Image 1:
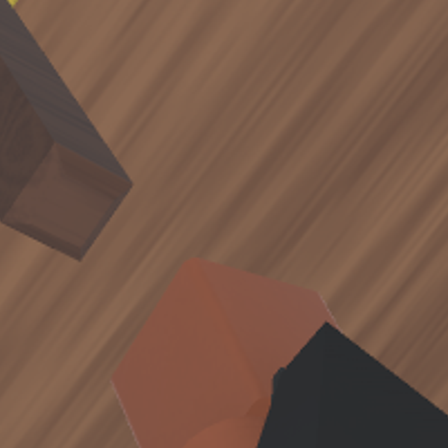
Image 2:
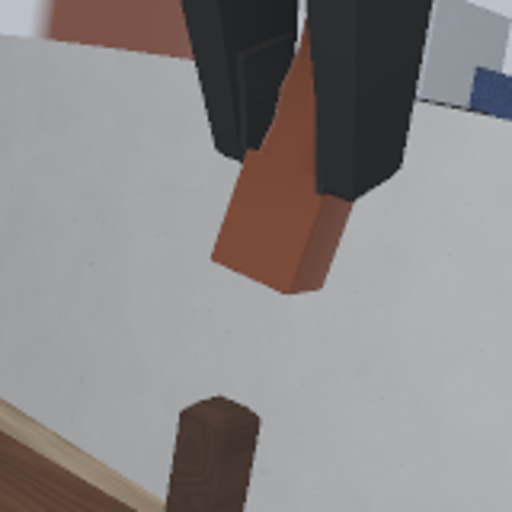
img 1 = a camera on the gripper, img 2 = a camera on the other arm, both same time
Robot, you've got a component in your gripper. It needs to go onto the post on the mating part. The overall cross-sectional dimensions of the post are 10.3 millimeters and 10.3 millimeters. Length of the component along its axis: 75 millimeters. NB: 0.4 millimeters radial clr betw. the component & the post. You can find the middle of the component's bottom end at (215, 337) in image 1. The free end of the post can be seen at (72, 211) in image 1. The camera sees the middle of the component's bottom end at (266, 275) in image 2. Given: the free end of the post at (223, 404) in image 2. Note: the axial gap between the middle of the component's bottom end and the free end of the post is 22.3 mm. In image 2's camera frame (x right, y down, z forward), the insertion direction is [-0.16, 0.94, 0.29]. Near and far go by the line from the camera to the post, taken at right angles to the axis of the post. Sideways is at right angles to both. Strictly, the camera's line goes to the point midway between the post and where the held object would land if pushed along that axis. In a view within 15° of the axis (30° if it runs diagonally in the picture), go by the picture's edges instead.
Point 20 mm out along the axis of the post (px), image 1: (129, 303)
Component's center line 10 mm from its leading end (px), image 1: (249, 404)
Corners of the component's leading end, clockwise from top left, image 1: (187, 253), (324, 292), (242, 414), (105, 382)
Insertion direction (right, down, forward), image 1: [-0.39, -0.47, 0.79]
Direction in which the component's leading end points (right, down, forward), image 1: [-0.37, -0.61, 0.71]
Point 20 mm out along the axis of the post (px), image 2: (242, 294)
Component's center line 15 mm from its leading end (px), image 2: (295, 195)
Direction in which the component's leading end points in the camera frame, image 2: [-0.32, 0.90, 0.29]
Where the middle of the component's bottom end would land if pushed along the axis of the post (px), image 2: (245, 392)
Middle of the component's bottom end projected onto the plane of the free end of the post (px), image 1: (147, 234)

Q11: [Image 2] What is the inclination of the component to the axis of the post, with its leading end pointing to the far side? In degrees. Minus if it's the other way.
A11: 0

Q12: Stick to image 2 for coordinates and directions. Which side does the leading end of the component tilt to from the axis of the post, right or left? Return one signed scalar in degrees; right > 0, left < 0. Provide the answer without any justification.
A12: -9

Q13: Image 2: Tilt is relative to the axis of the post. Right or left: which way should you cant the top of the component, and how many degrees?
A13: Left, 9 degrees

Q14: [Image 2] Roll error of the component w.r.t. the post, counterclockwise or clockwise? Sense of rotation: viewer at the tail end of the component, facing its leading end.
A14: Counterclockwise

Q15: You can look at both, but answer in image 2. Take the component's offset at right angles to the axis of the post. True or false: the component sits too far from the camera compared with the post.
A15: True

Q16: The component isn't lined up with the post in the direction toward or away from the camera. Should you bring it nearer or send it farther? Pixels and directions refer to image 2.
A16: Nearer

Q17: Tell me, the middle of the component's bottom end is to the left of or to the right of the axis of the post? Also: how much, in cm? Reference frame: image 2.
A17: 0.36 cm right

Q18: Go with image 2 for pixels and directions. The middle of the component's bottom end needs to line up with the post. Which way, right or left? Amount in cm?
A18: 0.36 cm left

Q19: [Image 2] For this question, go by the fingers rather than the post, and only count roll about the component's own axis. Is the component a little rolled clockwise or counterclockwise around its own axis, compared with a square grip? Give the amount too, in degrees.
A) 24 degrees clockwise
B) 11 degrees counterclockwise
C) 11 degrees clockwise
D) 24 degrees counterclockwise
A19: B
